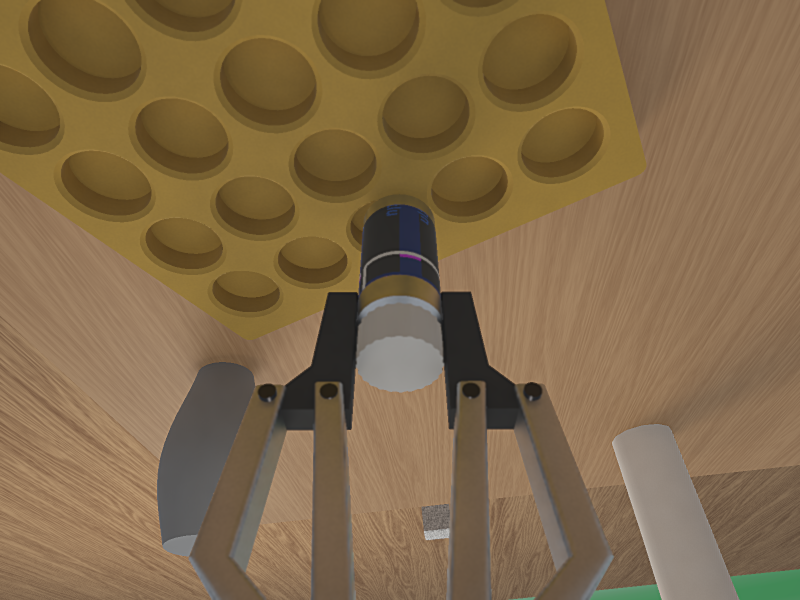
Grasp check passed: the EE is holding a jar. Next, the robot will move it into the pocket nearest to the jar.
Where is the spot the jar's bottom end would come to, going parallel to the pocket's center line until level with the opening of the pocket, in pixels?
[398, 215]
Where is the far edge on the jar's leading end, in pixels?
[401, 244]
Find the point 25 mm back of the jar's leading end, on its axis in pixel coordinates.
[399, 268]
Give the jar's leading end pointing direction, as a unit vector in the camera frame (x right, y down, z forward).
[0.00, -0.70, 0.71]
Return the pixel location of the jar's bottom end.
[399, 221]
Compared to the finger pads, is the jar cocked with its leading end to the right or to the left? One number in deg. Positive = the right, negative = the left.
0
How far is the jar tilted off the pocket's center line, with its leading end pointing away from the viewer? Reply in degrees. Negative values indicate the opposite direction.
8
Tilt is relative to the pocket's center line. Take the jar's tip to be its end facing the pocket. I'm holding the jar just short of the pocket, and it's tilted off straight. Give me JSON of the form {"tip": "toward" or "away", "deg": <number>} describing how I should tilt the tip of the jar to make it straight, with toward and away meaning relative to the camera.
{"tip": "toward", "deg": 8}
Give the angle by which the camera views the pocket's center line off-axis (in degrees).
44
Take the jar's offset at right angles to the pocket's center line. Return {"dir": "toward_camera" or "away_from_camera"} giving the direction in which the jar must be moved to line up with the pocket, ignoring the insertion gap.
{"dir": "away_from_camera"}
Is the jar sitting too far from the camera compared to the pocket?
No
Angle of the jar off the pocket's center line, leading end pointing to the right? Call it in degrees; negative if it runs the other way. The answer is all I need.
4
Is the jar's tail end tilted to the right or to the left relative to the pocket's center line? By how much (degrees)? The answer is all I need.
4 degrees left
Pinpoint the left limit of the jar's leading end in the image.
[369, 223]
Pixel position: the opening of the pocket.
[387, 229]
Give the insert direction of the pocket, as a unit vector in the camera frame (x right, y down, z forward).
[-0.08, -0.79, 0.61]
